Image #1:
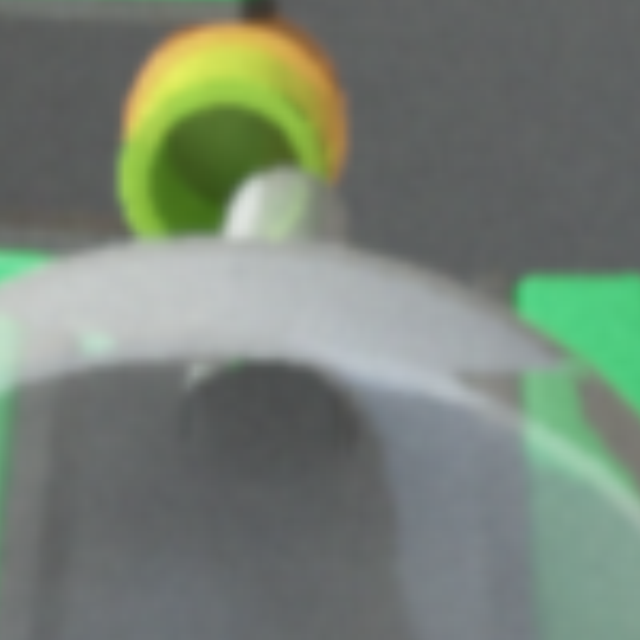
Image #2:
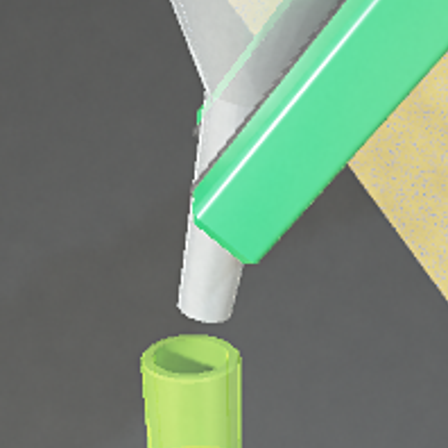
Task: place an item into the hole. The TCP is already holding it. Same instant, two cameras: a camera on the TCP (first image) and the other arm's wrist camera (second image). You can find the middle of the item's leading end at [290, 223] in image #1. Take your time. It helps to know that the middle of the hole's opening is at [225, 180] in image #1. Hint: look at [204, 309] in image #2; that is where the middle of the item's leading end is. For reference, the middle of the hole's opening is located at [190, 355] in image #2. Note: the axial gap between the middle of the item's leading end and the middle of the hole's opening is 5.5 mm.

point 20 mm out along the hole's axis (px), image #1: [214, 230]
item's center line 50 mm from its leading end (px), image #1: [251, 596]
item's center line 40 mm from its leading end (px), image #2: [259, 20]
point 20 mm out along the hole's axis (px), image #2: [184, 227]
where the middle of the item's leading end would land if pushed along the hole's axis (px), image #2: [205, 341]
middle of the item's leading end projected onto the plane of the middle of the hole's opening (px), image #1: [290, 210]
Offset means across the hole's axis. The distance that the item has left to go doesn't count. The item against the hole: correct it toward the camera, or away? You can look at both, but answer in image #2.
toward the camera
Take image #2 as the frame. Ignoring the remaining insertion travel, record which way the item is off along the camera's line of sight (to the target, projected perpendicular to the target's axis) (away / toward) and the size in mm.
Away, 4.7 mm
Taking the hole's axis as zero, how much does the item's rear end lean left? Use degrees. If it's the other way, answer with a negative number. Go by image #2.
-12
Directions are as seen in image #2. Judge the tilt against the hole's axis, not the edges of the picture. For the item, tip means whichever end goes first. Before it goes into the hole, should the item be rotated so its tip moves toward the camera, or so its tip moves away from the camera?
It should be rotated so its tip moves toward the camera.
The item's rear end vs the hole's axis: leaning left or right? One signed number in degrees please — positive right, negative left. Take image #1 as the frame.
-2
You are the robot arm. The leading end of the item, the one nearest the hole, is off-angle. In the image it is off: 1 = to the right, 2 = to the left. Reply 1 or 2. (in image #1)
1
